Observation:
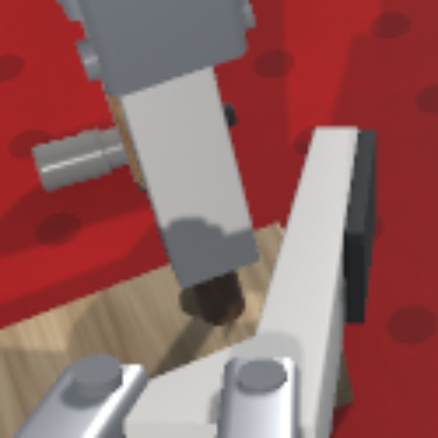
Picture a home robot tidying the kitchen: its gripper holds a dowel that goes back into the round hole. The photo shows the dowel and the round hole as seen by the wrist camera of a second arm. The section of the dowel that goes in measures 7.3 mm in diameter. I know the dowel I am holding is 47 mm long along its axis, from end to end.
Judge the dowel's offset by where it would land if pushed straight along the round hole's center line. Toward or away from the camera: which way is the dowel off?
Toward the camera
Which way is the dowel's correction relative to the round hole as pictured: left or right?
Left
